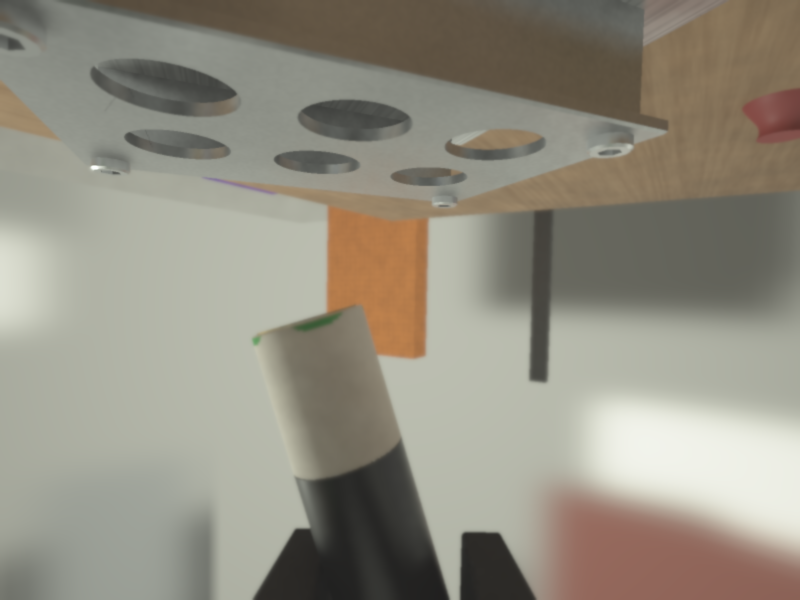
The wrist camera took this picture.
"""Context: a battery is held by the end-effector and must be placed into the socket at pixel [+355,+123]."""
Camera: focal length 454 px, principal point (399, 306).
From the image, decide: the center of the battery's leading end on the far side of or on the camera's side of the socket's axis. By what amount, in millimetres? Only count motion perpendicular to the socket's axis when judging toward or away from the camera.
8 mm to the camera's side
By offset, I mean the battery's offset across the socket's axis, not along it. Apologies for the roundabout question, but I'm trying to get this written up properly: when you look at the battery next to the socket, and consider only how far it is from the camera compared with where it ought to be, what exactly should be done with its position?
Move it farther from the camera
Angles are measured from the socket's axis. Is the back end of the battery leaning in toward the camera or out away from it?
toward
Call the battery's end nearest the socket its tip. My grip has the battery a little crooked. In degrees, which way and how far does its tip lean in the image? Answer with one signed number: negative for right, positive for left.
17°
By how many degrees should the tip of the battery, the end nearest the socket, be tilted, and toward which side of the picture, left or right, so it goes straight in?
17° to the right
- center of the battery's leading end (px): (307, 318)
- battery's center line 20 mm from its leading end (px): (352, 467)
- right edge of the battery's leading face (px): (361, 302)
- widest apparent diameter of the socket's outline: 116 px
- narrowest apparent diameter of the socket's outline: 41 px
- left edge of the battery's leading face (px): (251, 335)
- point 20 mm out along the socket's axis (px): (353, 263)
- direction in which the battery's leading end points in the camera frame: [-0.28, -0.96, -0.03]
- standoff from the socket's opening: 28 mm
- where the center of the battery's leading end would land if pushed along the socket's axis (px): (309, 97)
